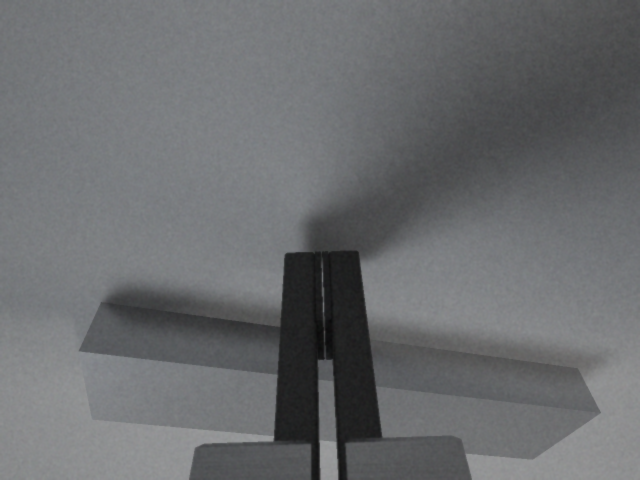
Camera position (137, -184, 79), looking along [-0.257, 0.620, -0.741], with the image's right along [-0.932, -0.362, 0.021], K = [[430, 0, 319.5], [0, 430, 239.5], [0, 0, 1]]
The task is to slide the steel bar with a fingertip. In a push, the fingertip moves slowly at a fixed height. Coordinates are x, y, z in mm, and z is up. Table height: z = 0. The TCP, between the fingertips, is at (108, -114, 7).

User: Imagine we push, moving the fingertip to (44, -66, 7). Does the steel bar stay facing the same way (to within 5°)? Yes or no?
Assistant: No

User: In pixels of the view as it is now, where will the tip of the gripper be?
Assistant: (441, 406)

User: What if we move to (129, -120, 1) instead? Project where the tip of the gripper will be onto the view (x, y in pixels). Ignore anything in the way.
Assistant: (245, 214)

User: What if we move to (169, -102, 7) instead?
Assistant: (45, 242)

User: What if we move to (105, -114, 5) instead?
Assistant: (332, 268)

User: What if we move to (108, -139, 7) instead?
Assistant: (365, 196)
